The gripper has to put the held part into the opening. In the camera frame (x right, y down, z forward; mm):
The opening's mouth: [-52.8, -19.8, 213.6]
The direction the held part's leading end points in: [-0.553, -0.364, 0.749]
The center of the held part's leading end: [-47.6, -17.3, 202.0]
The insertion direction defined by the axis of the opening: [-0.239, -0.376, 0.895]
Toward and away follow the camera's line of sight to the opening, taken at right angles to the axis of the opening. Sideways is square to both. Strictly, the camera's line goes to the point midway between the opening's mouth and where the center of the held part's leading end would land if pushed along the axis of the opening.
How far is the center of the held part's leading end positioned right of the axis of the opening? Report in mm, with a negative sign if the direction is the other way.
2.2
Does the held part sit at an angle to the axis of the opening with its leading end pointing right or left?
Left
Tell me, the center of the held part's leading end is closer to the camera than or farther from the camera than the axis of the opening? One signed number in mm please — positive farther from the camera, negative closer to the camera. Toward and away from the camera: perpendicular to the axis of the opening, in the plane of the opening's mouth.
-2.3
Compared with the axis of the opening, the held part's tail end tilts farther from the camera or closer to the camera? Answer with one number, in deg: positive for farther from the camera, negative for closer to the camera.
2
